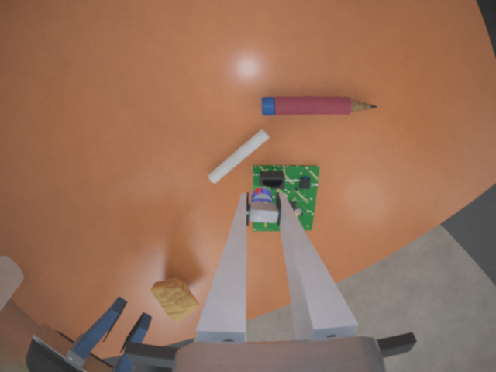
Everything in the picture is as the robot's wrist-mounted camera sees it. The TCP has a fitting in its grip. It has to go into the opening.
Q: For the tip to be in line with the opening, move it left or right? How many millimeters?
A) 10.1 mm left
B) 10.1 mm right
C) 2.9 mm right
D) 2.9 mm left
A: B
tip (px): (261, 188)
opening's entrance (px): (272, 183)
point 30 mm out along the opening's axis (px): (275, 200)
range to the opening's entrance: 22.9 cm
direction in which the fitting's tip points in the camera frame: [0.00, -0.43, 0.90]
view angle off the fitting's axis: 25.9 deg
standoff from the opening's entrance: 8.5 mm
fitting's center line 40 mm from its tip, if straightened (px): (263, 213)
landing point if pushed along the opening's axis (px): (260, 184)
